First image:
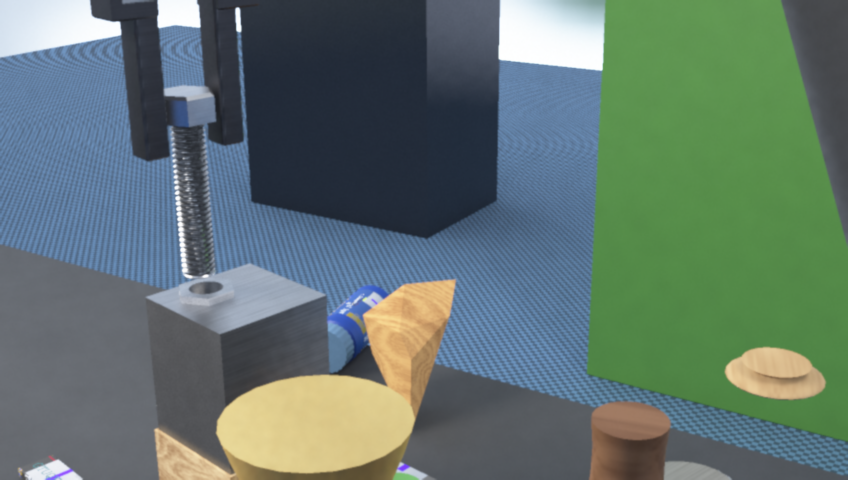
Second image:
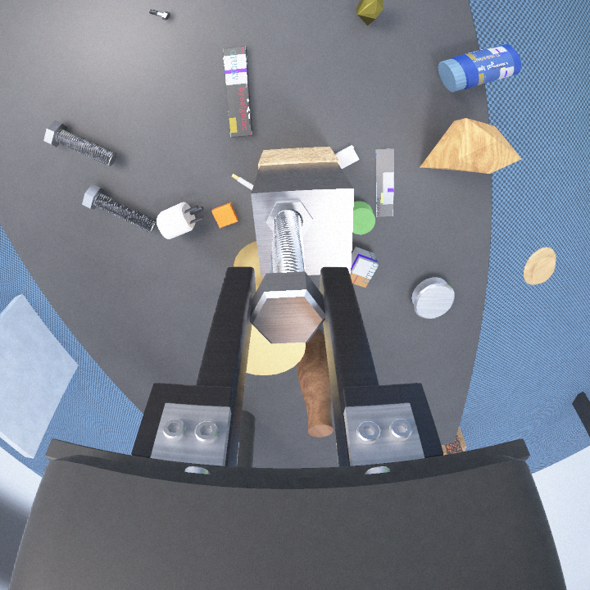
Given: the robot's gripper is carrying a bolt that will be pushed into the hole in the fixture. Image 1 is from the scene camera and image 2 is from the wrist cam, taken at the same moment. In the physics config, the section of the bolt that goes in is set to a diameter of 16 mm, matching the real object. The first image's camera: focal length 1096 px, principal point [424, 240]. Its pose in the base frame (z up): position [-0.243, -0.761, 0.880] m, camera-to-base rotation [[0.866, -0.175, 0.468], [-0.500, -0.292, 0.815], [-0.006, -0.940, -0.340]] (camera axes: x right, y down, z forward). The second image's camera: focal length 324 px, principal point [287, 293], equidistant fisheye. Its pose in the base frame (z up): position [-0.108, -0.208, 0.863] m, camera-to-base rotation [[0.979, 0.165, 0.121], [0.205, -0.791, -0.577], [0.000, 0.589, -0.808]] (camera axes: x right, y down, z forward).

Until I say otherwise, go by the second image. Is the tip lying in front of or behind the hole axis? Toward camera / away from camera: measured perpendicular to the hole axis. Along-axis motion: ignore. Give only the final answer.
In front
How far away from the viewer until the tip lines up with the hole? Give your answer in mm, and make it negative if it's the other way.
3.1
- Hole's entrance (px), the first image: [206, 287]
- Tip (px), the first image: [199, 273]
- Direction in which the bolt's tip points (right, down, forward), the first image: [0.01, 0.94, 0.34]
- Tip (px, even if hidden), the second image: [287, 221]
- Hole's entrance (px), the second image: [289, 221]
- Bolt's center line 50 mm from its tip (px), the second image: [287, 265]
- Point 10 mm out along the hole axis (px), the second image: [289, 228]
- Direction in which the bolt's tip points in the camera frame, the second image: [0.00, -0.59, 0.81]
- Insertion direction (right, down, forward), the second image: [0.00, -0.59, 0.81]
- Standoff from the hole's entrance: 6.8 mm
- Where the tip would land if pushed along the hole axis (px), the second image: [287, 217]
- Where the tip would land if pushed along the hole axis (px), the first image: [200, 286]
